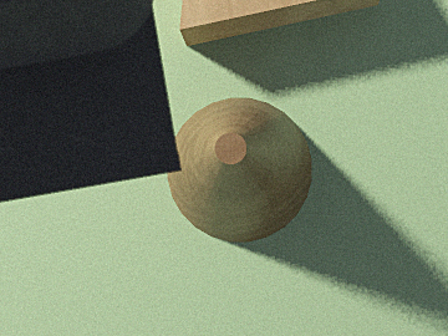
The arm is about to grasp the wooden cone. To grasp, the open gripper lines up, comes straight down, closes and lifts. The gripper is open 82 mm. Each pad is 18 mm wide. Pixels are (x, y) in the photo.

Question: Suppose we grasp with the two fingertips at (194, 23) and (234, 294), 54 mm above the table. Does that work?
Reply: Yes.
